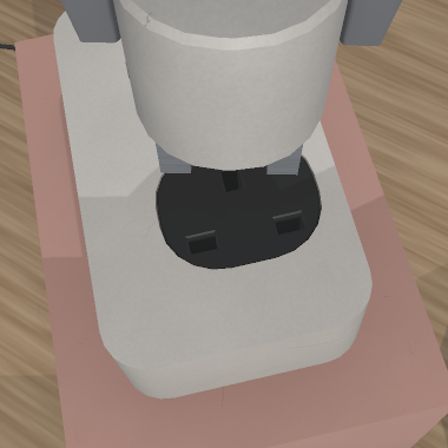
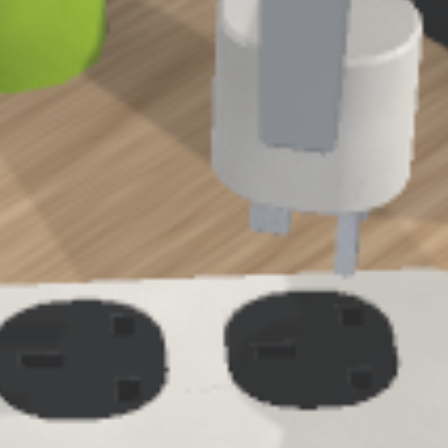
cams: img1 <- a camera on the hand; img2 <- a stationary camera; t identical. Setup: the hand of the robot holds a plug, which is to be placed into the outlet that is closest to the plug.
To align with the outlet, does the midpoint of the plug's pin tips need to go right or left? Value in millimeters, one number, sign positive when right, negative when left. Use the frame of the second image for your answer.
+1.1
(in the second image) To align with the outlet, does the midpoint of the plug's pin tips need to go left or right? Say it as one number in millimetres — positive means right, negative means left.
+1.1
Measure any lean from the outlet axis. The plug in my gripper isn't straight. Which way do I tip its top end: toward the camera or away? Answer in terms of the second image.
Toward the camera.
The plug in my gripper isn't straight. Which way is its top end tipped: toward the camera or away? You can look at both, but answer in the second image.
Away from the camera.
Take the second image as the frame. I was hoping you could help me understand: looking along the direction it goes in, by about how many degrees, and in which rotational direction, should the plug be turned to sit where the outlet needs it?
14° counterclockwise
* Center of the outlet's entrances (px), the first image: [237, 200]
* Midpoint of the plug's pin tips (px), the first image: [229, 127]
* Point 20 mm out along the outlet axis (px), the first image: [233, 156]
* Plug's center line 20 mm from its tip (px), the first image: [230, 67]
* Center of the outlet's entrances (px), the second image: [311, 347]
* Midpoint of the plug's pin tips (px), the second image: [306, 233]
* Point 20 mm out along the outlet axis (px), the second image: [311, 270]
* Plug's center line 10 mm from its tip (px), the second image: [309, 192]
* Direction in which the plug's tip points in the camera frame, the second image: [-0.13, 0.77, 0.62]
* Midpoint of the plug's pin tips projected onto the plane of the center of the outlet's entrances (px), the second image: [306, 348]
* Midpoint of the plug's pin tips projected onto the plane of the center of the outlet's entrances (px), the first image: [236, 196]
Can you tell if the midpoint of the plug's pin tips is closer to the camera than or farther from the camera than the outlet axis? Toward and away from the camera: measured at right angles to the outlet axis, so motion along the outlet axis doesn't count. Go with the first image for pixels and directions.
Farther
